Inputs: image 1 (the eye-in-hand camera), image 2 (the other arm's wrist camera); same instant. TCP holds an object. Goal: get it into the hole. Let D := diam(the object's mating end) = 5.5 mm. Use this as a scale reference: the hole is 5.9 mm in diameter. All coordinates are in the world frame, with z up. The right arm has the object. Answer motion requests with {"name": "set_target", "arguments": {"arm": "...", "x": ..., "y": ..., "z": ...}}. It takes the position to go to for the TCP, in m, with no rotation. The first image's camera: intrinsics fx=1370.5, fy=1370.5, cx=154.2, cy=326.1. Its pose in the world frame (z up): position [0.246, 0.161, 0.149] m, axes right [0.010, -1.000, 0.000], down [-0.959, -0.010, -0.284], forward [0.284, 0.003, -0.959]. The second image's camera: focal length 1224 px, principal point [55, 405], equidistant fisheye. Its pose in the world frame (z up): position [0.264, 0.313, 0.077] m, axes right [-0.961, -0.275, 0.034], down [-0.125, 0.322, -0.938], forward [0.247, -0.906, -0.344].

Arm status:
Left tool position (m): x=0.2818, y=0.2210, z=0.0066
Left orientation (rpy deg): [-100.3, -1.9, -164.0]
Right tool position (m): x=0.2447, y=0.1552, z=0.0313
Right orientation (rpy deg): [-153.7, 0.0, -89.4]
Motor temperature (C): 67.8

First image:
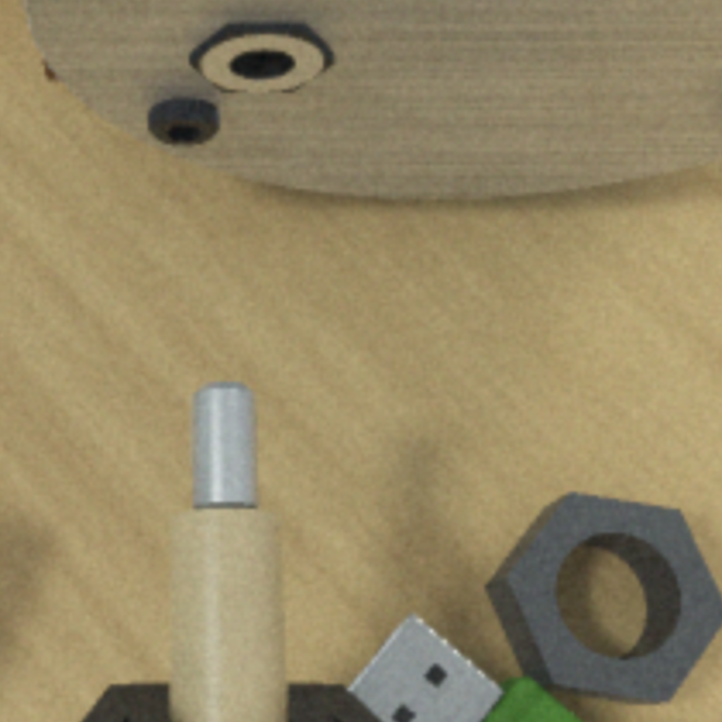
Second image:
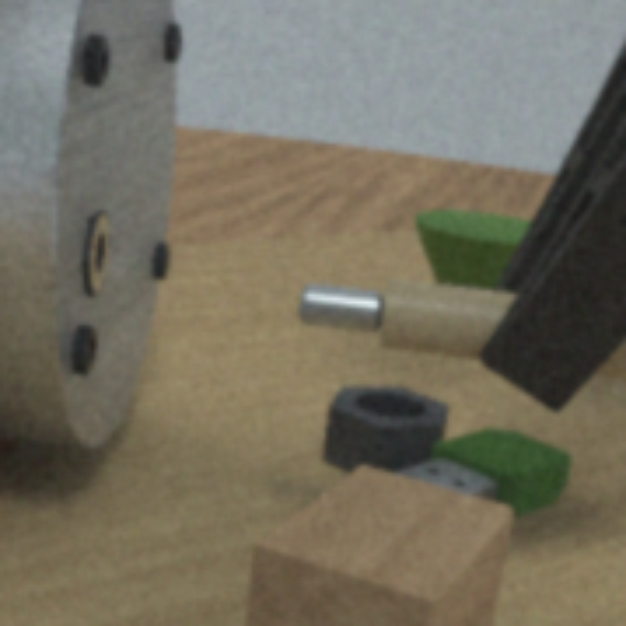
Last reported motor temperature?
67.8 C
